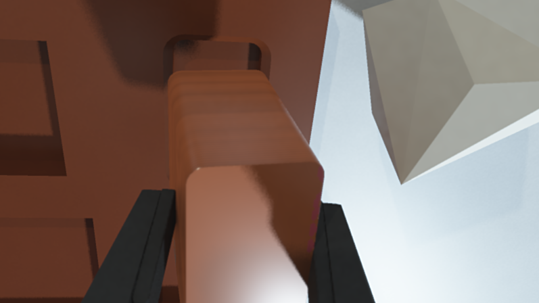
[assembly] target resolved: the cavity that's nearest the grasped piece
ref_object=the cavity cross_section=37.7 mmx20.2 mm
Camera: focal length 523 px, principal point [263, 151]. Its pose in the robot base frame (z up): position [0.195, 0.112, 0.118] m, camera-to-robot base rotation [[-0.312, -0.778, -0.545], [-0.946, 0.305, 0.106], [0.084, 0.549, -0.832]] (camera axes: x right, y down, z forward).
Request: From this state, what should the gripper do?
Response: Swing the grasped piece's back end 7.9 degrees to the left and 4.0 degrees away from the viewer, pivoting on its leading end. Move the grasped piece 2.0 mm away from the viewer. Then slide it straight in.
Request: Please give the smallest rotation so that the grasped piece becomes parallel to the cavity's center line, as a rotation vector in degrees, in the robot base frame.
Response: [-9, -1, 0]
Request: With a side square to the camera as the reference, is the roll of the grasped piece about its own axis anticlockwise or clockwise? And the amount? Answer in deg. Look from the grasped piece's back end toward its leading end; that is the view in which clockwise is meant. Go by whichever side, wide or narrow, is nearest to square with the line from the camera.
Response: 15.9 degrees clockwise
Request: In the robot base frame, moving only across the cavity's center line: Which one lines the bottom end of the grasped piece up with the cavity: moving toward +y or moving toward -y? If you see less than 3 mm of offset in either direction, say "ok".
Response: ok
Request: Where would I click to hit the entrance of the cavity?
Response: [215, 118]
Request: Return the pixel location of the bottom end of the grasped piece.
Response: [216, 154]
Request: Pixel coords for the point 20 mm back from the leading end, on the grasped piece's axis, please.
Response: [232, 209]
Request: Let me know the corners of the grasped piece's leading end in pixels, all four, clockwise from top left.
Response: [167, 70], [267, 69], [255, 222], [170, 228]
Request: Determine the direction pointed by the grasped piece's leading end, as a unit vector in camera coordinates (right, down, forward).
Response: [-0.22, -0.48, 0.85]
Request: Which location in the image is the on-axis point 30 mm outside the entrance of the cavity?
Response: [216, 196]
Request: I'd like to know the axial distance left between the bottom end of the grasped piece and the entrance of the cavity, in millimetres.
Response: 18.4
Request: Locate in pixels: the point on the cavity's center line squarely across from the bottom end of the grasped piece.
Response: [216, 161]
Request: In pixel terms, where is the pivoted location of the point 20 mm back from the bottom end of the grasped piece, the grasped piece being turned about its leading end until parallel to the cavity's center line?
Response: [217, 216]
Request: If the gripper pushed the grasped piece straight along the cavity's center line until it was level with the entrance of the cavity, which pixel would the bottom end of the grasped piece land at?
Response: [215, 111]
